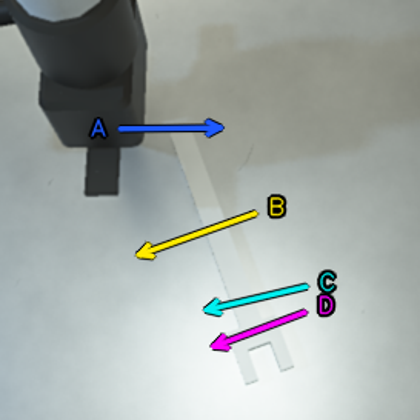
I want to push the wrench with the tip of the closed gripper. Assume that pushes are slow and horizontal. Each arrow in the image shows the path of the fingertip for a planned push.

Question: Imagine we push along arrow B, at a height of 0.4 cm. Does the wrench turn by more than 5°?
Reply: Yes
